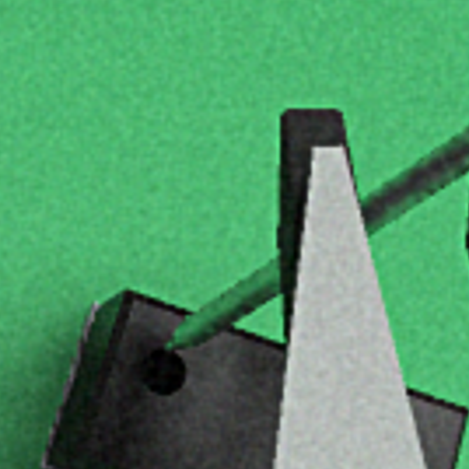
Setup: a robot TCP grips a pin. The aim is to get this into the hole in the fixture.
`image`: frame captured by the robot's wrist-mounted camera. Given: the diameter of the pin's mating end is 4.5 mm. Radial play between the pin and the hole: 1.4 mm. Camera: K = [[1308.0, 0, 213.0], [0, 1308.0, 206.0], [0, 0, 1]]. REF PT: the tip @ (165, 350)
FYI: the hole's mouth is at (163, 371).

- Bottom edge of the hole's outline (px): (163, 395)
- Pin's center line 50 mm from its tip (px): (397, 196)

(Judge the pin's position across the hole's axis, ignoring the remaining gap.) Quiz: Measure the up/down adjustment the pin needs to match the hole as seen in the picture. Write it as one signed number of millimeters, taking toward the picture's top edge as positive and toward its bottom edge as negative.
-3 mm

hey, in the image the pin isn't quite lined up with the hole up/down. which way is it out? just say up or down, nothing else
up
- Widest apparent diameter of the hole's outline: 47 px
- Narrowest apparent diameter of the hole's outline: 46 px
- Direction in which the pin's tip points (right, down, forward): [-0.60, 0.45, 0.66]
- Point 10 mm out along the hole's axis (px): (179, 366)

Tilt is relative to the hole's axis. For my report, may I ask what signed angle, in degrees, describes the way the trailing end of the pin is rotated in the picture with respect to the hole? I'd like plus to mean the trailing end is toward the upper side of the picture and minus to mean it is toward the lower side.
+18°

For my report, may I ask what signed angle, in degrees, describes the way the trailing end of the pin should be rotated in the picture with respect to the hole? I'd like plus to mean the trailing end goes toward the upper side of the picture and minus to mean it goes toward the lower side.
-18°
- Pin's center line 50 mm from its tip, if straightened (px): (266, 311)

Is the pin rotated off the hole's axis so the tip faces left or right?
Left
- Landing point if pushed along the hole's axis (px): (154, 354)
